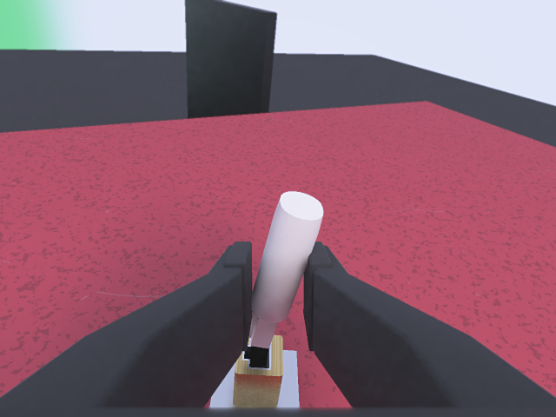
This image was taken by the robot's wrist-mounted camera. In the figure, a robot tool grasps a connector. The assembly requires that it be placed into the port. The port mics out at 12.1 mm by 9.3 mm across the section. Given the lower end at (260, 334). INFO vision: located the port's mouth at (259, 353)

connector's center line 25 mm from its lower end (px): (276, 283)
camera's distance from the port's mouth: 14.8 cm
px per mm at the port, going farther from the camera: 2.3
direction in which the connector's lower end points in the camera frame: [-0.24, 0.83, 0.50]
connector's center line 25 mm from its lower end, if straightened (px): (266, 282)
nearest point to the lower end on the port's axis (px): (261, 336)
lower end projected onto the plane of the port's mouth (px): (258, 351)
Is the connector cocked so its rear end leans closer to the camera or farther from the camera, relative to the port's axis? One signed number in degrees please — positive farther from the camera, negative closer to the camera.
0
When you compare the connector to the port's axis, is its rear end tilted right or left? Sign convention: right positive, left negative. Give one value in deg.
+8
